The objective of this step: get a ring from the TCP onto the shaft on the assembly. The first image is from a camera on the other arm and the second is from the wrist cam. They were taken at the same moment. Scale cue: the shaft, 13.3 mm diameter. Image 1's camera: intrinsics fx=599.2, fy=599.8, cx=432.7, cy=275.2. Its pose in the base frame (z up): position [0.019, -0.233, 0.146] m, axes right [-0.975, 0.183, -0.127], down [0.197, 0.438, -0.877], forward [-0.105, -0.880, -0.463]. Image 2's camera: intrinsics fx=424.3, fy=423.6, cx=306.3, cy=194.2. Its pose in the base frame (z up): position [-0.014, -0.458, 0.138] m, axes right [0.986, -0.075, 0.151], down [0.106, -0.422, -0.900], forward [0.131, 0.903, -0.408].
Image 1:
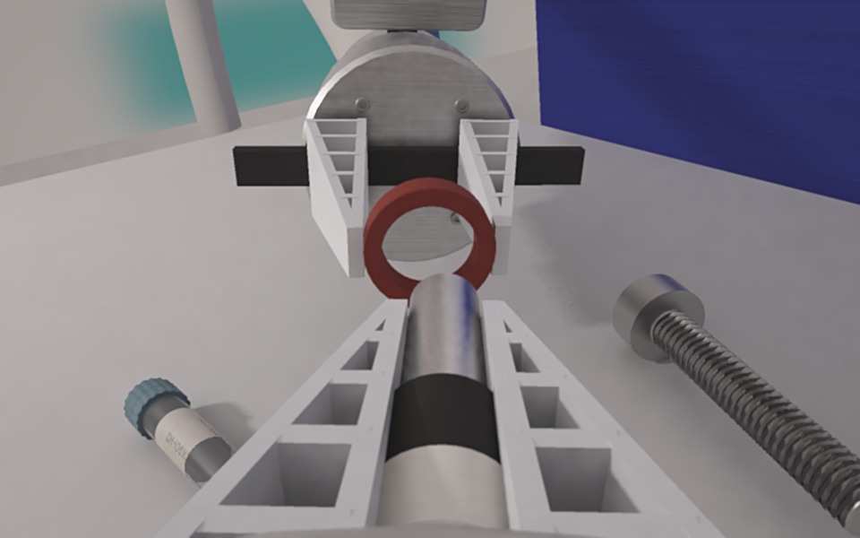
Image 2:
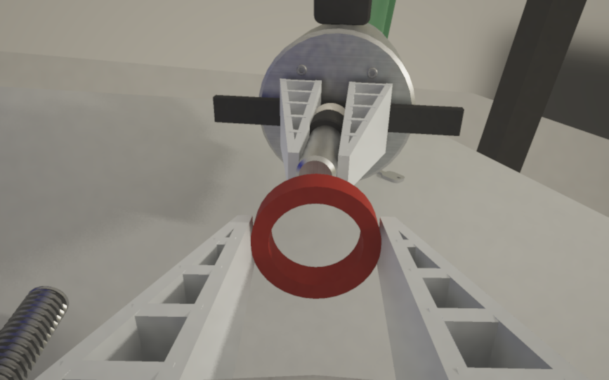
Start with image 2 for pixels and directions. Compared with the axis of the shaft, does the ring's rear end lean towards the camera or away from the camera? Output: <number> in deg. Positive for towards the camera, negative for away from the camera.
2

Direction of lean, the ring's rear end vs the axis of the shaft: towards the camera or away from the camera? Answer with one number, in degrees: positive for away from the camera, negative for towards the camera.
-2

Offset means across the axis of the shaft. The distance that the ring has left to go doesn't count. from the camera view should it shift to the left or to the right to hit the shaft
to the left

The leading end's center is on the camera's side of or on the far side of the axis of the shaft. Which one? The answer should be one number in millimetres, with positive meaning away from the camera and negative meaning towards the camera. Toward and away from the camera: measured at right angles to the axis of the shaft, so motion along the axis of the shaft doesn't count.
1.7
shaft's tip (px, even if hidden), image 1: (444, 301)
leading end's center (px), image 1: (430, 252)
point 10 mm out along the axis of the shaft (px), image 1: (444, 278)
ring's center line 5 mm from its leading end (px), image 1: (428, 244)
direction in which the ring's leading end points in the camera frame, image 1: [0.08, 0.44, -0.89]
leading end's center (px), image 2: (315, 229)
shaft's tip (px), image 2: (315, 176)
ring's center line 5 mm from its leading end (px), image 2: (315, 239)
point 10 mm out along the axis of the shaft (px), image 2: (311, 189)
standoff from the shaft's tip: 29.5 mm
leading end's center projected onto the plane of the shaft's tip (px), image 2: (326, 183)
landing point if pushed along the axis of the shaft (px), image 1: (426, 312)
